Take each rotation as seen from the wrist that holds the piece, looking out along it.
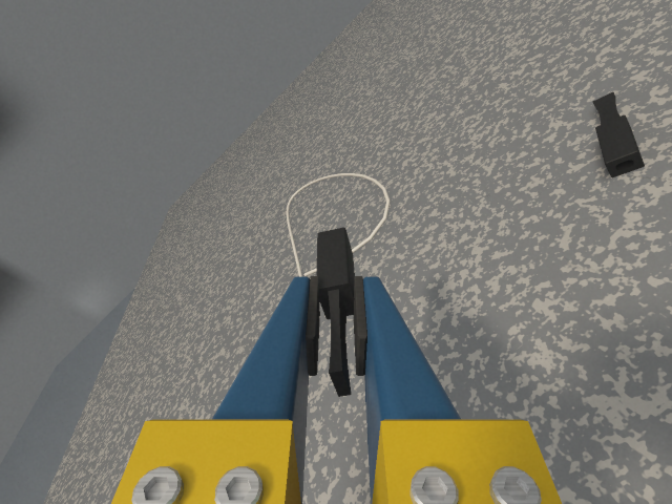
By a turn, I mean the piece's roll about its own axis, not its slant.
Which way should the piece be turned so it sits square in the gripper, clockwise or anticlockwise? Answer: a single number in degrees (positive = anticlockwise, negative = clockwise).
-14
